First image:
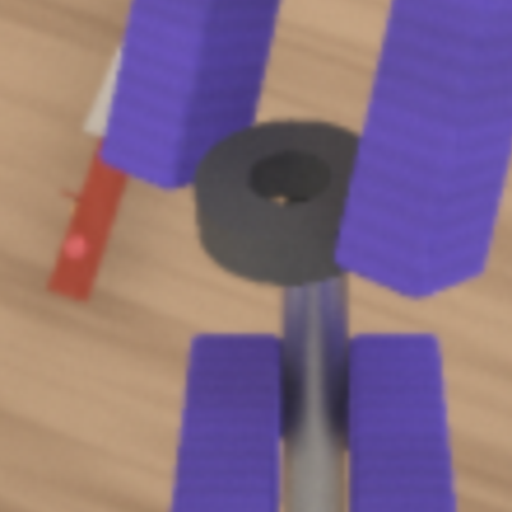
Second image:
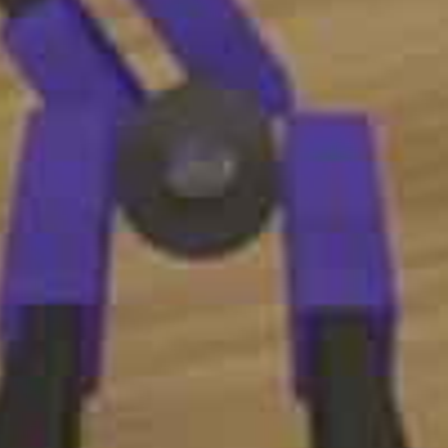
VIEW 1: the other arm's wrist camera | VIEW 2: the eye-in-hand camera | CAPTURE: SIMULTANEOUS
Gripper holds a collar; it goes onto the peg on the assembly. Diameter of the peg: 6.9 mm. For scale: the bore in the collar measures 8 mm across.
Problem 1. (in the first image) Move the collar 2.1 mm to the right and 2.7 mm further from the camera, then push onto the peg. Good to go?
No. Tilt the collar's tail end 2.2° to the right and 2.1° further from the camera, pivoting on its leading end. Then make that move, and slide it straight on.
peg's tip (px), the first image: [314, 210]
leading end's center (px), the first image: [292, 222]
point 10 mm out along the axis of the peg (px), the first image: [314, 124]
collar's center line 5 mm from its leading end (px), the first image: [290, 180]
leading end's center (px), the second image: [198, 162]
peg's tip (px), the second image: [197, 191]
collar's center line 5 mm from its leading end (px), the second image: [197, 174]
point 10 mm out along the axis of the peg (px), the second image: [195, 221]
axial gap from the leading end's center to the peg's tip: 0.6 mm
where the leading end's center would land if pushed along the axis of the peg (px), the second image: [198, 161]
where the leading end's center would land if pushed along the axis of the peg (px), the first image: [292, 227]
